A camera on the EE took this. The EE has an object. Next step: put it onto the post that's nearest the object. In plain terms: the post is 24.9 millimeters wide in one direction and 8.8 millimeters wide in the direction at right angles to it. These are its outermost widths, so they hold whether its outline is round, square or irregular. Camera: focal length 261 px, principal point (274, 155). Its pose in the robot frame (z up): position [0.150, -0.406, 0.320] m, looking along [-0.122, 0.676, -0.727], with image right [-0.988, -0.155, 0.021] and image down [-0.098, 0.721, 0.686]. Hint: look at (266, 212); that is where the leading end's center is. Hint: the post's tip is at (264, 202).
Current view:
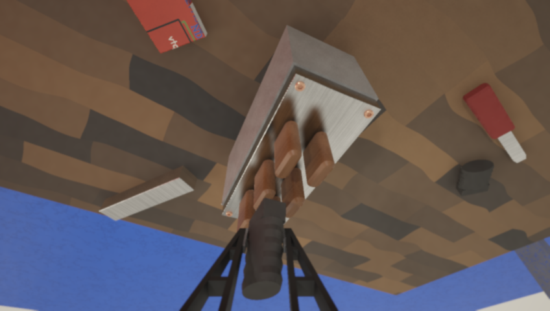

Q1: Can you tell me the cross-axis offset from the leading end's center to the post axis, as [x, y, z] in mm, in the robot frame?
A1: [1.1, 5.0, 0.0]

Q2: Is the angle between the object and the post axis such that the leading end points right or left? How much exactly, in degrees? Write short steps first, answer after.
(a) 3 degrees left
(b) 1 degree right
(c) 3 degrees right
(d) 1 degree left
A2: Leading end at (266, 212)
30 mm back along its center line: (263, 260)
If it were straight, that would be at (266, 259)
The difference has a component of 3.4 px left
At about 1.84 px/mm, that's 3.4 / 1.84 = 1.8 mm
Its back end leans asin(1.8 / 30) = 3° that way, so its leading end points right
=> c

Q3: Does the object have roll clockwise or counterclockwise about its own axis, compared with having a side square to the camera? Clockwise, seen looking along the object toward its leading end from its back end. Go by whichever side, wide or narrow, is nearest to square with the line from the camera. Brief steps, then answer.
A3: Across its leading end, its midline runs from (256, 210) to (277, 215)
Square to the camera, that would run from (255, 211) to (277, 213)
So it's rolled about 18° clockwise
=> Clockwise

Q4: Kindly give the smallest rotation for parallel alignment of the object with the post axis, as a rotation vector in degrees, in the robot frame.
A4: [3, -3, 0]

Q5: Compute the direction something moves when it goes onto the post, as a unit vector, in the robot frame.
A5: [0.00, 0.00, -1.00]

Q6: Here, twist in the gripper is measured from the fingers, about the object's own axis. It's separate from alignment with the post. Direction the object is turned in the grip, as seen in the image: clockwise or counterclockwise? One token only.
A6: clockwise

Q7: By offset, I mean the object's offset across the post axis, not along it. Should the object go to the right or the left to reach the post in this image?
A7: The left

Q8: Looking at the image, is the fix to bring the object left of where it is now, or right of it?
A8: The fix is to bring it left.

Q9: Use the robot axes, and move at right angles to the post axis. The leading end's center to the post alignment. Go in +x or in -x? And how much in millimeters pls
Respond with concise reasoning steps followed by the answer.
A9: Move right ≈ -1.7 mm, along [-0.99, -0.13, 0.00]
Move away from the camera ≈ 4.8 mm, along [-0.13, 0.99, 0.00]
x: -1.7 × -0.99 + 4.8 × -0.13 = 1.1 mm
=> +x, 1.1 mm

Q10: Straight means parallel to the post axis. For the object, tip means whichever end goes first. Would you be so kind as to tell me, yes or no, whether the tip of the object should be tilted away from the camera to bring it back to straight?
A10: Yes

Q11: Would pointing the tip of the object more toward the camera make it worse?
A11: Yes

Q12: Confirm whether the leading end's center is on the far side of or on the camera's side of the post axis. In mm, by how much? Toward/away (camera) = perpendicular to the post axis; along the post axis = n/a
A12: Camera's side, 4.8 mm
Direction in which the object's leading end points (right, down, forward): [0.04, -0.71, 0.70]
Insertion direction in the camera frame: [-0.02, -0.69, 0.73]
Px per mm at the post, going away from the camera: 0.9
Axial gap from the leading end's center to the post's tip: 11.2 mm
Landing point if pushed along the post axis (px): (266, 198)
